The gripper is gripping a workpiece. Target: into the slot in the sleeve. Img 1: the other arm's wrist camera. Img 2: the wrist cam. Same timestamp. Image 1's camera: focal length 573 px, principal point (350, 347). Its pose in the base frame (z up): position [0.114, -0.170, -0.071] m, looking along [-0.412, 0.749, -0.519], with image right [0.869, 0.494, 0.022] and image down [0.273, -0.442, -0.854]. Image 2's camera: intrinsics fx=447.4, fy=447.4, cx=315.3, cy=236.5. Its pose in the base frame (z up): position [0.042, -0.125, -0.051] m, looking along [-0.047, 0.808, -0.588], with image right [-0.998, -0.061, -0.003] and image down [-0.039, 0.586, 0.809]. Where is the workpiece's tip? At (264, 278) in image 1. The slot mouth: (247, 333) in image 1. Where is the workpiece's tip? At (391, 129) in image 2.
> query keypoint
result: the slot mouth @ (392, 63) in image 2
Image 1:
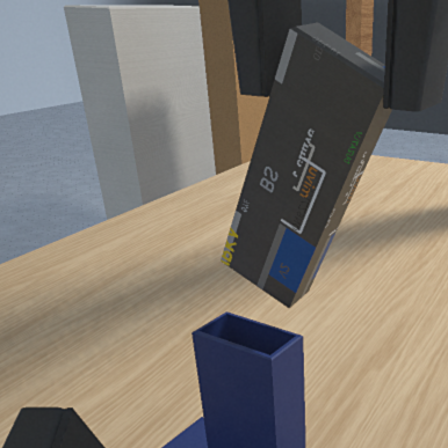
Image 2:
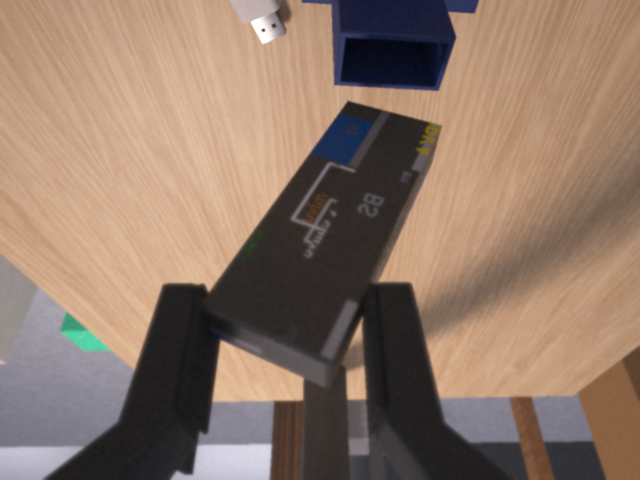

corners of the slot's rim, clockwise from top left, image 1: (198, 330), (226, 313), (296, 335), (270, 355)
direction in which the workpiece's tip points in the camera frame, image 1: [-0.37, 0.65, 0.66]
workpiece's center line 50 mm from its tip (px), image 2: (306, 276)
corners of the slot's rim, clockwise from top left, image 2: (345, 37), (449, 43), (435, 87), (340, 81)
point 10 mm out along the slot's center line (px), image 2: (396, 87)
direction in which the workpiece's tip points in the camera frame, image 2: [0.42, -0.70, 0.57]
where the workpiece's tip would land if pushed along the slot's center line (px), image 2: (386, 97)
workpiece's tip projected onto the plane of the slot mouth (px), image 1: (267, 318)

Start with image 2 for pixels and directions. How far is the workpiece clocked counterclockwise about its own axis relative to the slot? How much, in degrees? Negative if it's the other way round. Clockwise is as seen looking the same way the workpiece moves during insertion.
4

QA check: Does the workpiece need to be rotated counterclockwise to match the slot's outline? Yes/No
No

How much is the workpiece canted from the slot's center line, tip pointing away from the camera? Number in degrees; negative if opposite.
10

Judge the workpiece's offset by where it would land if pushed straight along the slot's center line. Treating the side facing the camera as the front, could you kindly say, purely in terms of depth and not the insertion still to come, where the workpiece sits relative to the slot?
Behind it

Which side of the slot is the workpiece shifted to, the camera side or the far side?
The far side, 9.8 mm.

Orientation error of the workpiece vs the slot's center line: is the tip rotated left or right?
right

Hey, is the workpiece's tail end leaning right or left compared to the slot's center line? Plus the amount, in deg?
left, 23°
